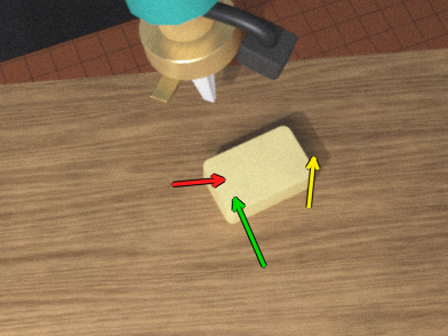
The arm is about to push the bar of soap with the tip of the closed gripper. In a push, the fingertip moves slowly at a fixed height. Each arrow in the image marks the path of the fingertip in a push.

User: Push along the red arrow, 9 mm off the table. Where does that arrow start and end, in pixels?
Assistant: From (173, 184) to (222, 179)

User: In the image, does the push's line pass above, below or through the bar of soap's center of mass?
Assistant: Through it

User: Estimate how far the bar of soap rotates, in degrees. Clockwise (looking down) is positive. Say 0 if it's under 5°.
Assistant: 0
